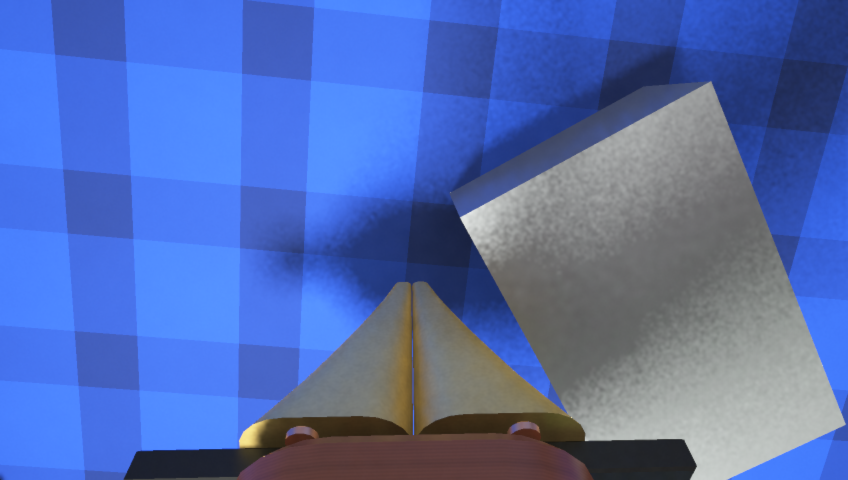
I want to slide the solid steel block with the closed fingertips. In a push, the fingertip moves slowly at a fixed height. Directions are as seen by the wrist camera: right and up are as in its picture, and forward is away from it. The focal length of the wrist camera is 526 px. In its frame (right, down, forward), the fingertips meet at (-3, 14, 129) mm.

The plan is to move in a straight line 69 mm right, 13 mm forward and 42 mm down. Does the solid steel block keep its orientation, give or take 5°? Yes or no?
No
